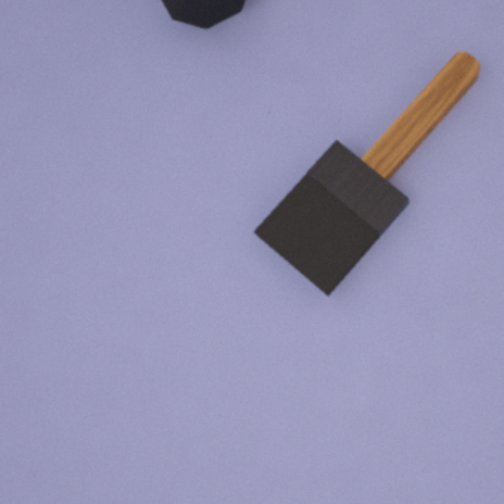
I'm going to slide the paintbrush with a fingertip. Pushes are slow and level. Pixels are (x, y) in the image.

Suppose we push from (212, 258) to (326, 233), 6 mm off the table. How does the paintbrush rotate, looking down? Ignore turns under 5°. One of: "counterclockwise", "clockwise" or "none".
counterclockwise
